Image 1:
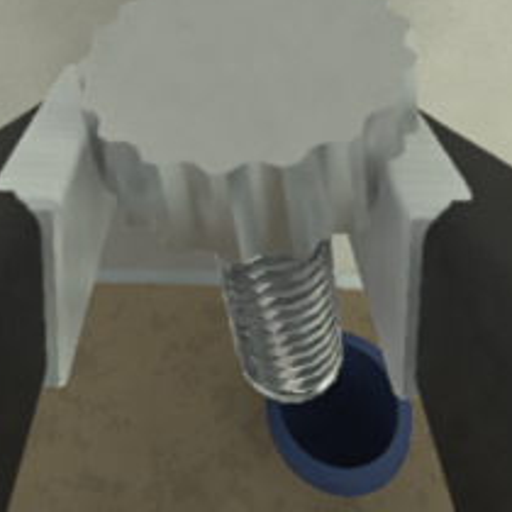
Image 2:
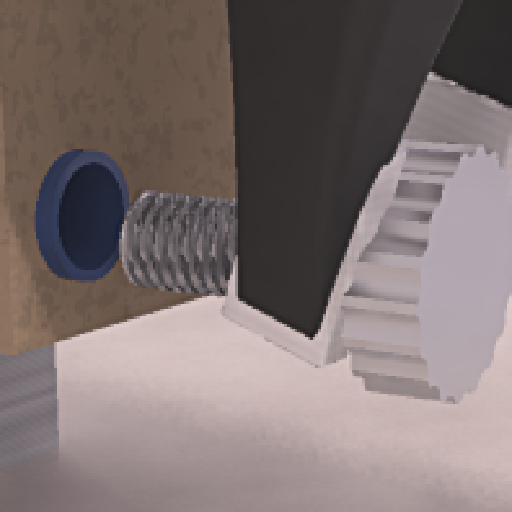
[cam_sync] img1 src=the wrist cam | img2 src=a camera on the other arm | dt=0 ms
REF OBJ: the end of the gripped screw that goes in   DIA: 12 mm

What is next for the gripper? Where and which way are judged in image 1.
Tilt the gripped screw's back end 5° right and 2° to the near side, pivoting on its tip. Shift the gripped screw 5.3 mm right and 2.7 mm to the near side. Then push it straight in.
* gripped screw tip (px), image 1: [289, 349]
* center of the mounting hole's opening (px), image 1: [337, 400]
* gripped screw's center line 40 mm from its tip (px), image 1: [243, 62]
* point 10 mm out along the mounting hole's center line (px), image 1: [340, 347]
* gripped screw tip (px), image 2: [142, 238]
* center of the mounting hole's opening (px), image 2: [91, 216]
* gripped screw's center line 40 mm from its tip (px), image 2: [454, 274]
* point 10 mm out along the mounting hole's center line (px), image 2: [160, 222]
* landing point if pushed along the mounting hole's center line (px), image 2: [117, 236]
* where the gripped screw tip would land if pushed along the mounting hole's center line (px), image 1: [289, 368]
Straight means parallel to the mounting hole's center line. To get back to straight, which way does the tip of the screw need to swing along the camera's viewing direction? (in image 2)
Away from the camera
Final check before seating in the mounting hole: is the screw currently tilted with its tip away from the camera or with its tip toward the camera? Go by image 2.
It is tilted with its tip 6° toward the camera.
